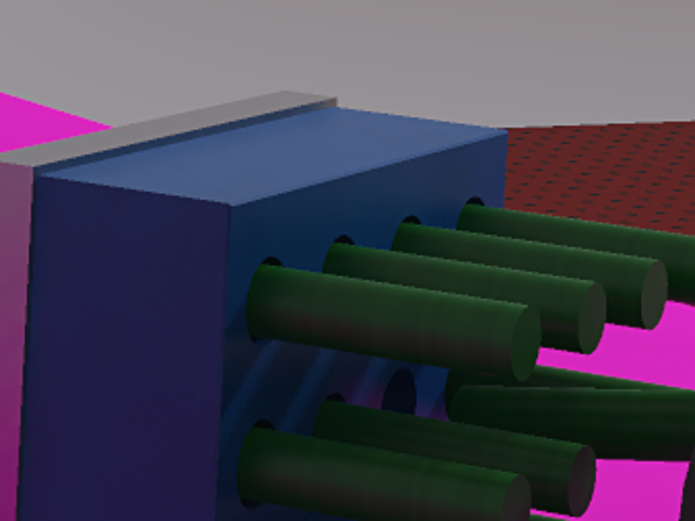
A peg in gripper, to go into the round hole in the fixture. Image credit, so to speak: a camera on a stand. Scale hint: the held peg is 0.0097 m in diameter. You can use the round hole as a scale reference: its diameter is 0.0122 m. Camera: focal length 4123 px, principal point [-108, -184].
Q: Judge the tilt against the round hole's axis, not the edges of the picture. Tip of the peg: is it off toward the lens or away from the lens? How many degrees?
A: Away from the lens, 6°
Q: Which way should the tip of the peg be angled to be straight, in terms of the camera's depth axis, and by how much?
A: Toward the camera, 6°
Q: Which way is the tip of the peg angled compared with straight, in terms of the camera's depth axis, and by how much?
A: Away from the camera, 6°
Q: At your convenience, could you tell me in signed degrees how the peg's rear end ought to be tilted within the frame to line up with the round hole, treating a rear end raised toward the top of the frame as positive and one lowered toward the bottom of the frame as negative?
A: -7°
